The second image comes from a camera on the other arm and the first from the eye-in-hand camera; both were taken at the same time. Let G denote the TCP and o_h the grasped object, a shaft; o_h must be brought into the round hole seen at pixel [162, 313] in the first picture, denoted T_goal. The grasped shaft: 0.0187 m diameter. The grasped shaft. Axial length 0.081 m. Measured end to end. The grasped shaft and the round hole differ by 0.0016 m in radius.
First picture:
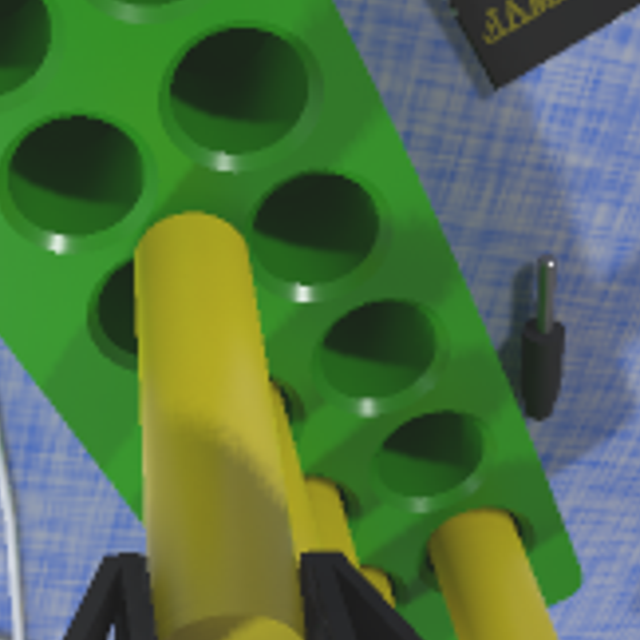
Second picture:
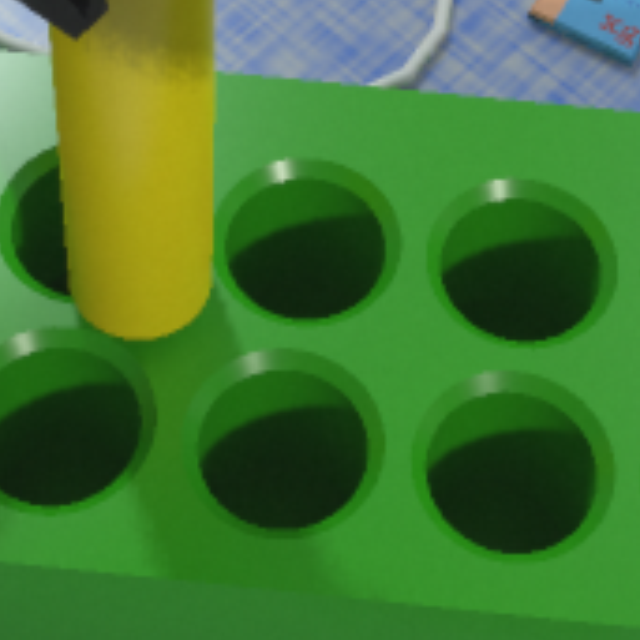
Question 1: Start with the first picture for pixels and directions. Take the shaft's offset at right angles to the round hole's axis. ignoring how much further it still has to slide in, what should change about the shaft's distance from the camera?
make it farther
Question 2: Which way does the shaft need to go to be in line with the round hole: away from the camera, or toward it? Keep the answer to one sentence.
It needs to go away from the camera.
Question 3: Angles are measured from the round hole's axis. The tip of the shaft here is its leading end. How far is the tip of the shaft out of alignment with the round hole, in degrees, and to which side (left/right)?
4 degrees, right
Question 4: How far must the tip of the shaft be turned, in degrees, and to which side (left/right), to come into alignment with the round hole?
4 degrees, left
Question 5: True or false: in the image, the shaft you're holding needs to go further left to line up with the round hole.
True
